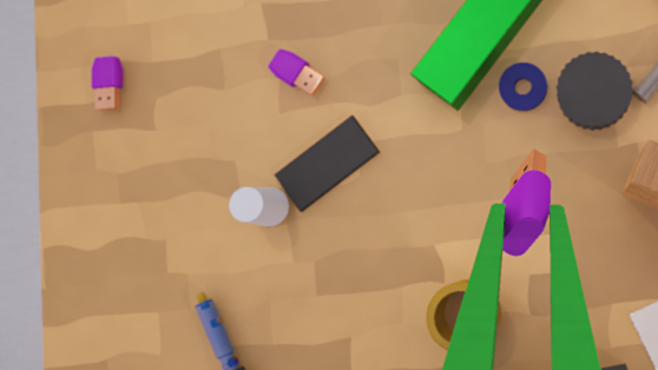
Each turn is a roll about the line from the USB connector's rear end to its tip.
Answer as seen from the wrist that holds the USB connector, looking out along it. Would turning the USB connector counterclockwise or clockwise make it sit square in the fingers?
counterclockwise
